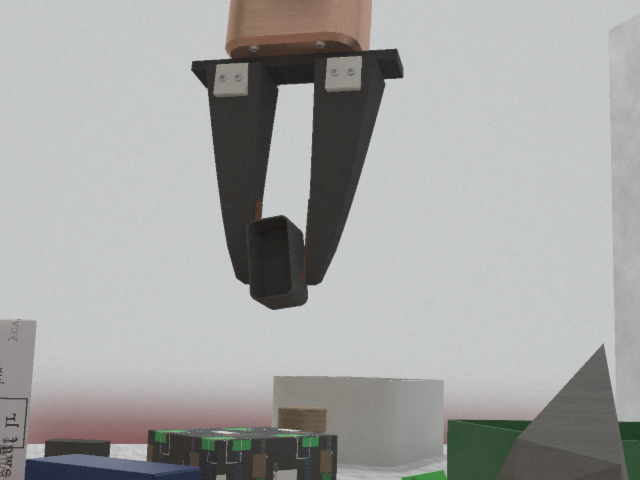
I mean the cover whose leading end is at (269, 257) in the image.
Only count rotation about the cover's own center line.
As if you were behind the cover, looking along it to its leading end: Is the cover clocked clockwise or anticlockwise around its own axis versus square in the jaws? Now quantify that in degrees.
9 degrees clockwise
